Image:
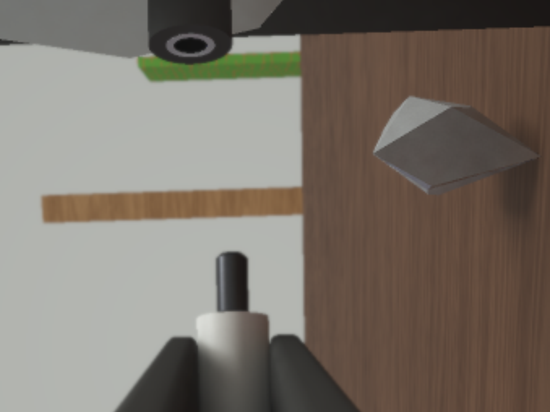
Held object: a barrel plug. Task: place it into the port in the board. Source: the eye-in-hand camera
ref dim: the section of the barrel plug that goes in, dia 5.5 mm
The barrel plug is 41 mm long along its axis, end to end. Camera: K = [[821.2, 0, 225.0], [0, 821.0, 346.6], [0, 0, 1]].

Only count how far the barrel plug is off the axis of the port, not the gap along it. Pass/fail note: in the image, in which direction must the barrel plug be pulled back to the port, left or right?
Left
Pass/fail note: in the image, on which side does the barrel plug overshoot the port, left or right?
Right
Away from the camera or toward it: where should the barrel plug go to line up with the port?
Away from it
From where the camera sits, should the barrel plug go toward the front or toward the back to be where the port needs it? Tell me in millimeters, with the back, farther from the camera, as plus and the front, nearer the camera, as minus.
+2 mm
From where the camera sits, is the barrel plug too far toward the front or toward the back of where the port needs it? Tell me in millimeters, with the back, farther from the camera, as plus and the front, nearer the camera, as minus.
-2 mm
